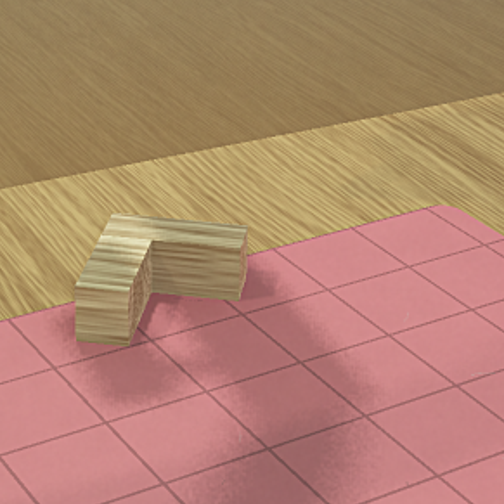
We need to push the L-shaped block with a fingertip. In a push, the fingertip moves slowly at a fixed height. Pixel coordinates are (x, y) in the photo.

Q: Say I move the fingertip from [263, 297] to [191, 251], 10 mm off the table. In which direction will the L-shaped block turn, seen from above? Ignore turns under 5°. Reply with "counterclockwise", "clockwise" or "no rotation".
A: counterclockwise
